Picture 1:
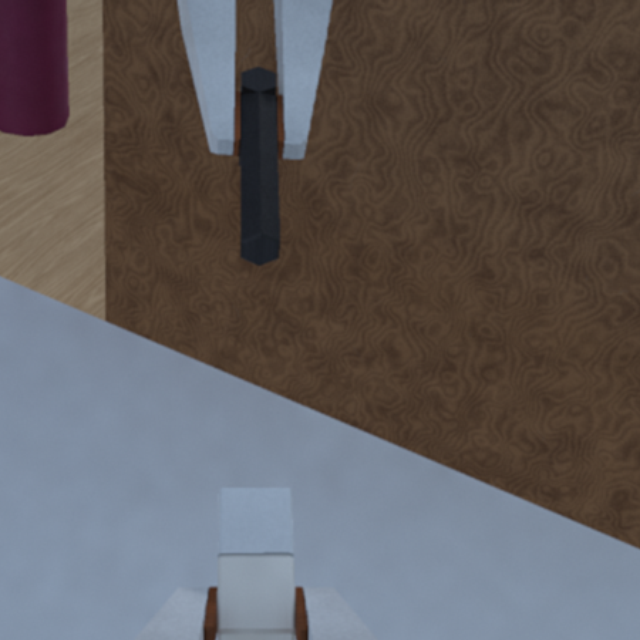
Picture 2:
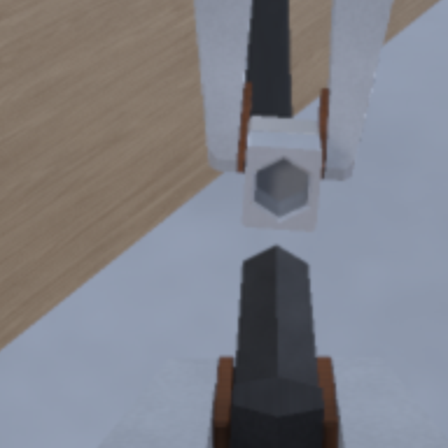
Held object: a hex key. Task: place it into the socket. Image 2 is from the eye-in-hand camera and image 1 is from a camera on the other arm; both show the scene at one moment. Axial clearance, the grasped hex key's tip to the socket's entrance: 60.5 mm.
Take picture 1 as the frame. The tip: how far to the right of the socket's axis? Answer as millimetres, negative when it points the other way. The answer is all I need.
1.6

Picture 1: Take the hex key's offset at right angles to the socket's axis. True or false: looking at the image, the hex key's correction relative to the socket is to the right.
False

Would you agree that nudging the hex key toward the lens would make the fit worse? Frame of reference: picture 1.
Yes

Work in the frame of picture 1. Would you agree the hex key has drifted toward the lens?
Yes

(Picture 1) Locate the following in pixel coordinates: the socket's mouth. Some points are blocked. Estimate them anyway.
(254, 507)

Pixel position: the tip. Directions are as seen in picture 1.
(260, 251)

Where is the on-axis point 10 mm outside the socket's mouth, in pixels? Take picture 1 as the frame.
(254, 461)

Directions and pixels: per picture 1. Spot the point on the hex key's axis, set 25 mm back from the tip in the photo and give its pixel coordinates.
(259, 170)

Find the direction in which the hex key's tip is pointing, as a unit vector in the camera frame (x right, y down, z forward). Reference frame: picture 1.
[0.01, 0.88, -0.48]

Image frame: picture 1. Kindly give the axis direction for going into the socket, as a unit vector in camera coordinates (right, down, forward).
[0.01, 0.88, -0.48]

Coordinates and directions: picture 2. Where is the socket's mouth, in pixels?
(281, 189)

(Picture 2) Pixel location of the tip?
(274, 279)

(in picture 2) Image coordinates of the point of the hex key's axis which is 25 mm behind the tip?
(275, 347)

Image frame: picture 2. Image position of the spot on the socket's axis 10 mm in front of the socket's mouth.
(282, 203)

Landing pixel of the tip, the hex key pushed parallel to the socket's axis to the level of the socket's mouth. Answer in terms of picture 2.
(273, 171)

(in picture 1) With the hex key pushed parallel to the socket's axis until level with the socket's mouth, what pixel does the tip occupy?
(263, 499)

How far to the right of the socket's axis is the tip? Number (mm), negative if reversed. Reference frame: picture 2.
-1.4
